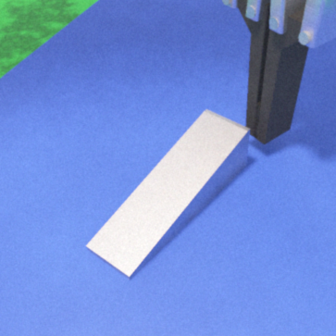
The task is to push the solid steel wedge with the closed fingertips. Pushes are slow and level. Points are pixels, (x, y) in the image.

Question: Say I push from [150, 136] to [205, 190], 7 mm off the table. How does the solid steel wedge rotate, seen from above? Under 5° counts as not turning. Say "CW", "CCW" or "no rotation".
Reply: CW
